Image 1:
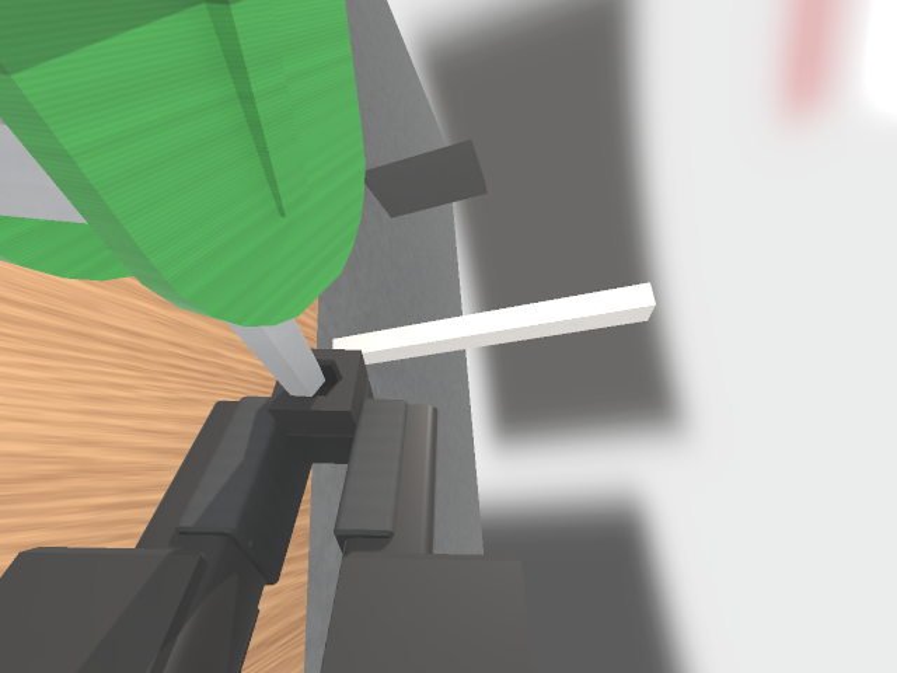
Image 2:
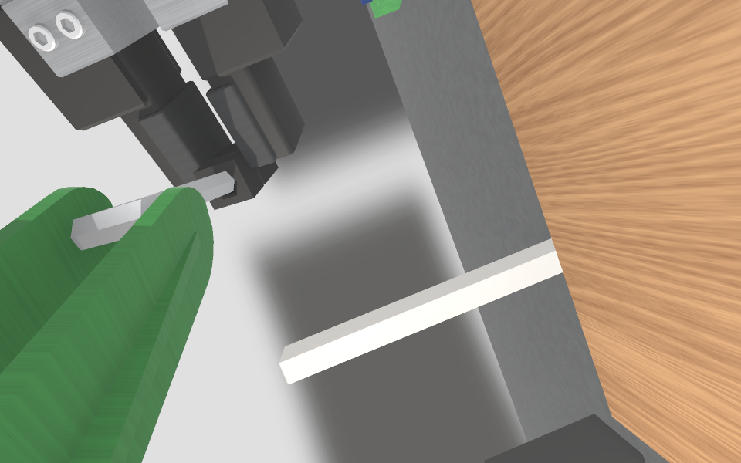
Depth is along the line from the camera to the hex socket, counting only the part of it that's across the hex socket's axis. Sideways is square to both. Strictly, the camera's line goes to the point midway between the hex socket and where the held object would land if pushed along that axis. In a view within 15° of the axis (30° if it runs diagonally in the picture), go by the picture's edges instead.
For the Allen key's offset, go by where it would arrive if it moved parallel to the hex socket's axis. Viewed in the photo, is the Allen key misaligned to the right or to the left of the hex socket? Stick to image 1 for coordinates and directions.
Left
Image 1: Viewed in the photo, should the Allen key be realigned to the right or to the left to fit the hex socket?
Right
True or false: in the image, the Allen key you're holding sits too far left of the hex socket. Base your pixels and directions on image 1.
True
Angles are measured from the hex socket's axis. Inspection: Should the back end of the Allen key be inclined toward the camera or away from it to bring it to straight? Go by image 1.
The back end should be inclined 14° away from the camera.
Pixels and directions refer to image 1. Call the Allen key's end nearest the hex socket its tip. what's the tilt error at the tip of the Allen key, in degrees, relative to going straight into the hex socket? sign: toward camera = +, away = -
-14°
